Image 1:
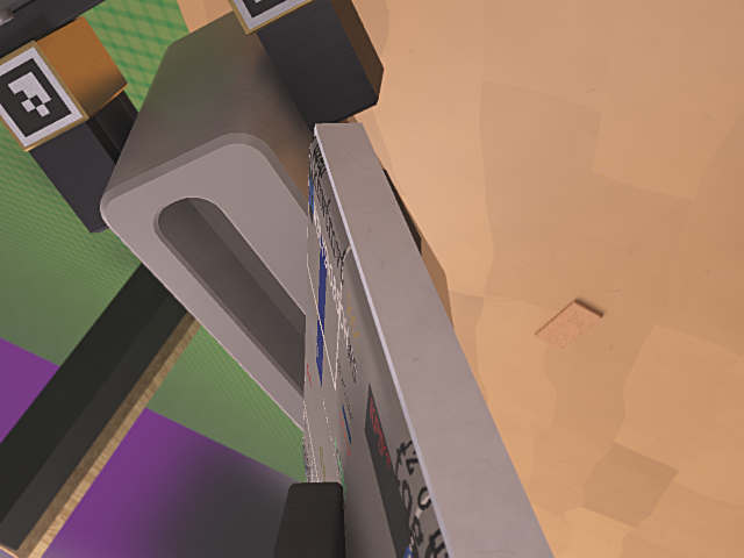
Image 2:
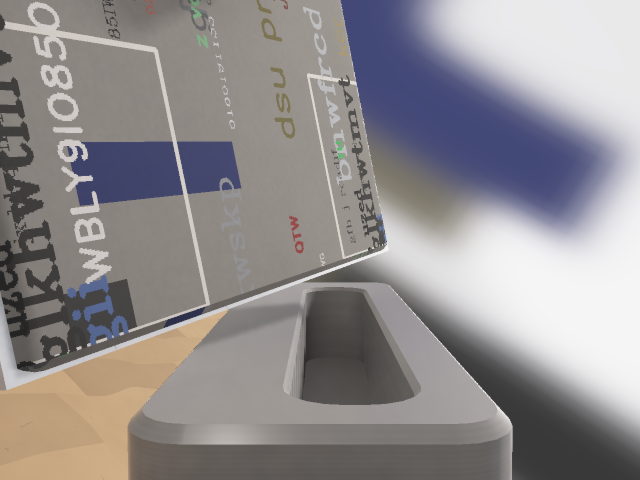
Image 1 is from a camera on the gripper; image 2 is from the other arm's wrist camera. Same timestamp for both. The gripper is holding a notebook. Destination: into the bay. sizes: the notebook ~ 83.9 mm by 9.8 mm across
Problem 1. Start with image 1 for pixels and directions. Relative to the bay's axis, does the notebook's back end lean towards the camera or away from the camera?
Towards
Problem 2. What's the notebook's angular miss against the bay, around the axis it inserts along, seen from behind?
31 degrees clockwise
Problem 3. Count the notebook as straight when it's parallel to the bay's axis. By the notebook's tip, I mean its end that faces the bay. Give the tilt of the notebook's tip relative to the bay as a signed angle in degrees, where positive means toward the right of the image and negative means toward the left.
-10°
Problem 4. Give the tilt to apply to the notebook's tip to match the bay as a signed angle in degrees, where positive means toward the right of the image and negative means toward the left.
+10°
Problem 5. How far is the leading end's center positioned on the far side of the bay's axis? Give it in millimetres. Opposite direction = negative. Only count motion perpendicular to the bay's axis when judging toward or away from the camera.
-15.1
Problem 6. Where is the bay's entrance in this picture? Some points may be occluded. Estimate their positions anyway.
[296, 348]
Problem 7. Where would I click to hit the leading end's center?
[329, 319]
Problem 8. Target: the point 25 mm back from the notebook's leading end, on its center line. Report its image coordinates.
[351, 412]
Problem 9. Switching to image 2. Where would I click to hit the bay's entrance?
[340, 320]
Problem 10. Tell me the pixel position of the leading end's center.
[252, 295]
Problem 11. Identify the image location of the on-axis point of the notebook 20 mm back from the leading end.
[225, 164]
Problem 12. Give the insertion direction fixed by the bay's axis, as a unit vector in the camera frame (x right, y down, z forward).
[0.00, 1.00, 0.05]
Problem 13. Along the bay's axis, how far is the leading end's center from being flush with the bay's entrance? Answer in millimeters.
5.6 mm
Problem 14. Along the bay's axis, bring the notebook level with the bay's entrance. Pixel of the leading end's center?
[252, 332]
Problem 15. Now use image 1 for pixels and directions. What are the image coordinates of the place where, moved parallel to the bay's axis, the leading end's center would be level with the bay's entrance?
[329, 300]
